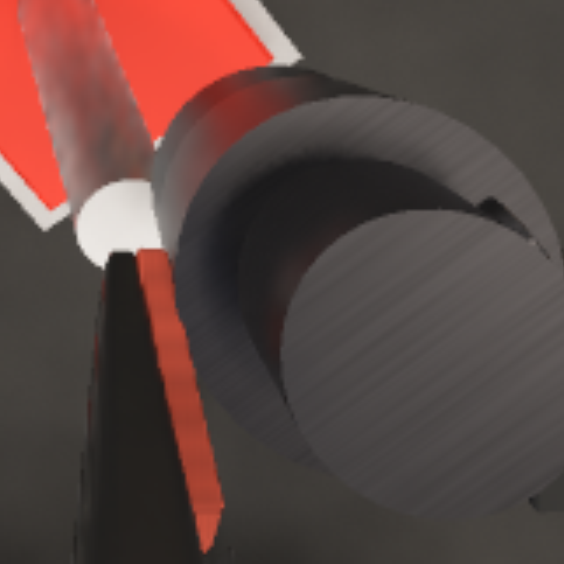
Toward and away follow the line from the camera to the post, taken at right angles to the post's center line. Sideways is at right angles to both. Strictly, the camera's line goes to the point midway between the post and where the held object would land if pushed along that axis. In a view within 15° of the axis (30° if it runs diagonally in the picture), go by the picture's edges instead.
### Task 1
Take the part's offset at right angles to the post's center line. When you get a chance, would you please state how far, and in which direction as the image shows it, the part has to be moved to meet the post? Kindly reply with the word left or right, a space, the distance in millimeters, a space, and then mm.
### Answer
left 13.1 mm
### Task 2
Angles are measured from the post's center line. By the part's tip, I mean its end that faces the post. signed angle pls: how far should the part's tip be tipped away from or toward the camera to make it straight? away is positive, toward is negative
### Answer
-21°
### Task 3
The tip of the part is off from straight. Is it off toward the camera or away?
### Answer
away
